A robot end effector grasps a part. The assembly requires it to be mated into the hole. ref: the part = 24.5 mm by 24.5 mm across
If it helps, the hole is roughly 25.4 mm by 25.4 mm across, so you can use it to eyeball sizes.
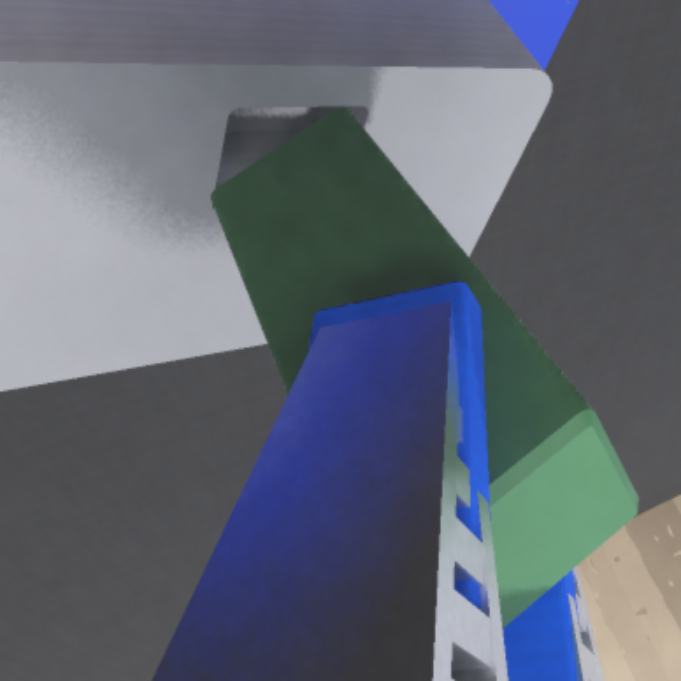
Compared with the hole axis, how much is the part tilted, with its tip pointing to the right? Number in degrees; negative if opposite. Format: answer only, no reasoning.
-7
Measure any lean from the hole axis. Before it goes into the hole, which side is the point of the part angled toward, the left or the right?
It's angled toward the left.
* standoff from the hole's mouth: 15.5 mm
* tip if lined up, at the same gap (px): [312, 223]
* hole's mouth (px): [290, 159]
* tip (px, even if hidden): [312, 194]
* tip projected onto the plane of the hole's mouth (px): [288, 130]
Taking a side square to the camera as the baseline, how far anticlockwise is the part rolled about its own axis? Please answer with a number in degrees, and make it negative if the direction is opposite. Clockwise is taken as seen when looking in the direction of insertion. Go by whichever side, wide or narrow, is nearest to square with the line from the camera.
4
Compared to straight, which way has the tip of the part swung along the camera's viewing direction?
Away from the camera
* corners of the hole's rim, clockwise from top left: [229, 108], [370, 105], [339, 201], [210, 212]
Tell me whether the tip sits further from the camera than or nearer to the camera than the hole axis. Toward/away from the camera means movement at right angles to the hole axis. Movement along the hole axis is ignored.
nearer
